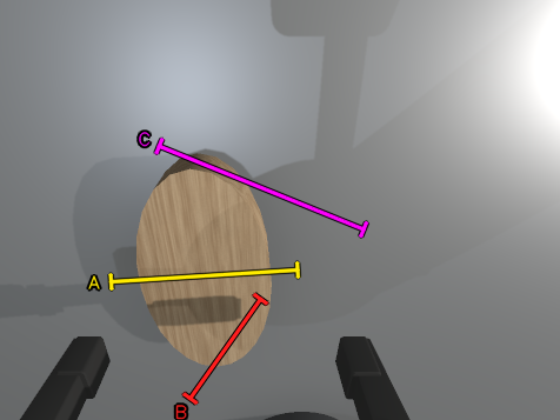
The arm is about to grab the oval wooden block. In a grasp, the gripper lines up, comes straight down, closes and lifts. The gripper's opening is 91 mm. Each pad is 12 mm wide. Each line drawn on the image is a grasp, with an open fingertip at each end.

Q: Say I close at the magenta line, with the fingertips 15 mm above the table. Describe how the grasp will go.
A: It slips out as the fingers close.
